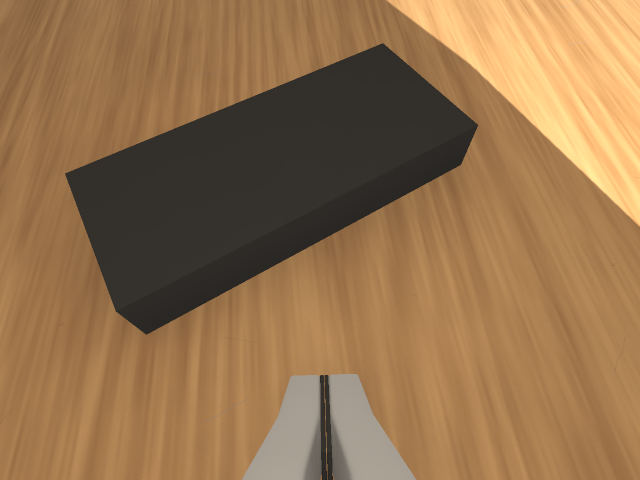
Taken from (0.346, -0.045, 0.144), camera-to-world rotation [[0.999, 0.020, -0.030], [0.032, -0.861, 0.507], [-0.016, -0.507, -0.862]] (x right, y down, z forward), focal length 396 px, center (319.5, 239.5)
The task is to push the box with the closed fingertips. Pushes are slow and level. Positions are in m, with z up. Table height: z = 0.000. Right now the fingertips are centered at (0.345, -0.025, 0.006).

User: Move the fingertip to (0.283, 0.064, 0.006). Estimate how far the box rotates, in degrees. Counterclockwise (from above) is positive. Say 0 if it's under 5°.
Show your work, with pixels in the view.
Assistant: The push goes from (325, 401) to (191, 180).
In the view, it goes mostly up.
The center of mass is at (281, 168). Projected to the push's height, it's at (282, 177).
The push's line passes left of the center of mass.
Pushing up, left of the center of mass, turns it clockwise.
Answer: -38
